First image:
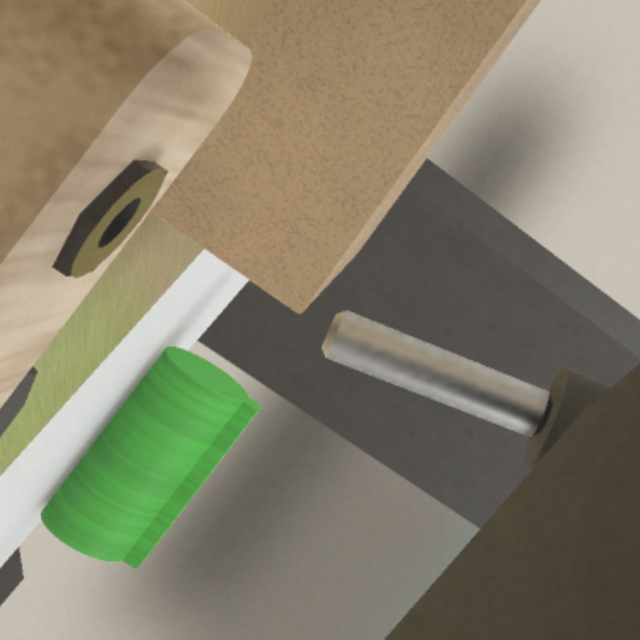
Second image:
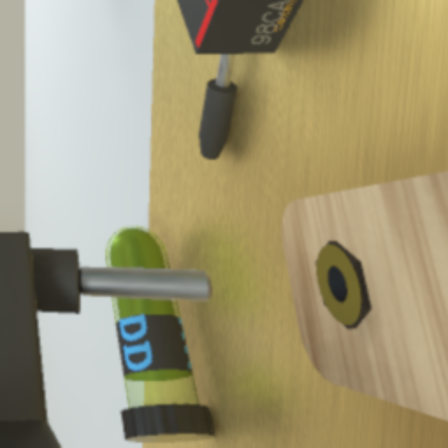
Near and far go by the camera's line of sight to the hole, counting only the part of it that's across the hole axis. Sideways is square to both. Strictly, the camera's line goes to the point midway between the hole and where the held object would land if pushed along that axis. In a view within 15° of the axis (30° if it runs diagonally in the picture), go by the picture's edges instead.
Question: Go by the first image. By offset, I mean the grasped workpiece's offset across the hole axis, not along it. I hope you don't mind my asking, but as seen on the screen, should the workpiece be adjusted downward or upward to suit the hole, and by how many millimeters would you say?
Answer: Downward, 2.2 mm
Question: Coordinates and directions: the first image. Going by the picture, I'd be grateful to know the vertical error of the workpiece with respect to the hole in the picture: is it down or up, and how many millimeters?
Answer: Up, 2.2 mm
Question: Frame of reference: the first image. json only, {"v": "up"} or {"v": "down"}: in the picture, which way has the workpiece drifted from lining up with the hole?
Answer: {"v": "up"}
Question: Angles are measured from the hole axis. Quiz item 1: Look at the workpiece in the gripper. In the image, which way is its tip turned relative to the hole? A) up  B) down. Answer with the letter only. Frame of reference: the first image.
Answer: B
